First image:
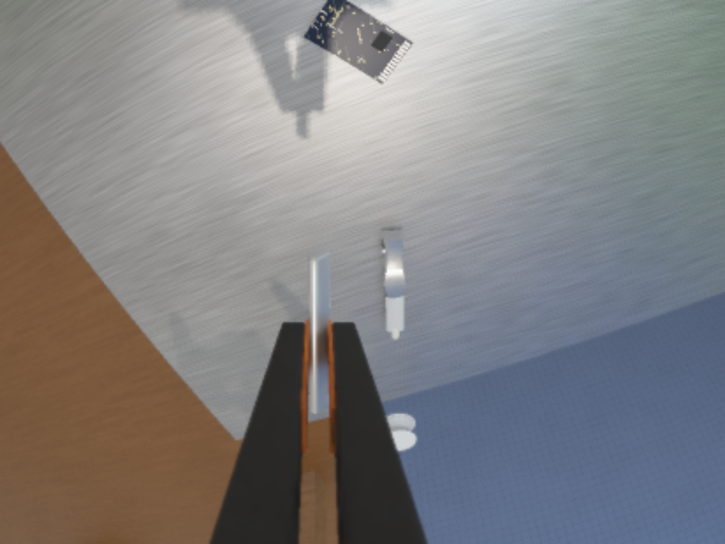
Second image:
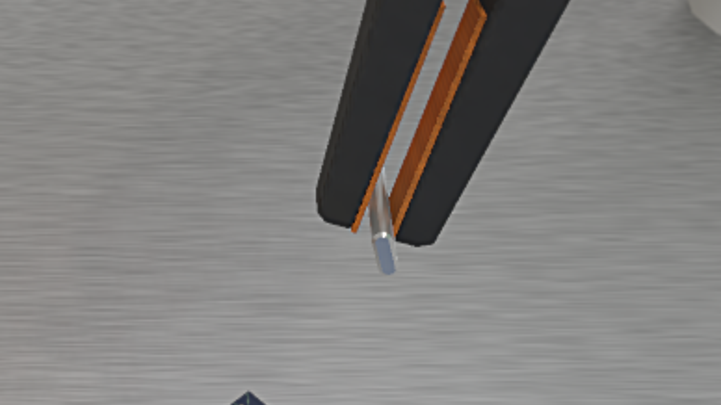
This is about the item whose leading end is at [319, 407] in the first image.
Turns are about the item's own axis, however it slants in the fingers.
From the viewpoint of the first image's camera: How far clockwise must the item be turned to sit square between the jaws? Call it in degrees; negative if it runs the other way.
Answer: -30.0
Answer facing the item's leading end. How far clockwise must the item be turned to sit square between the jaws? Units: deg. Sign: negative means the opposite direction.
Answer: 30.0
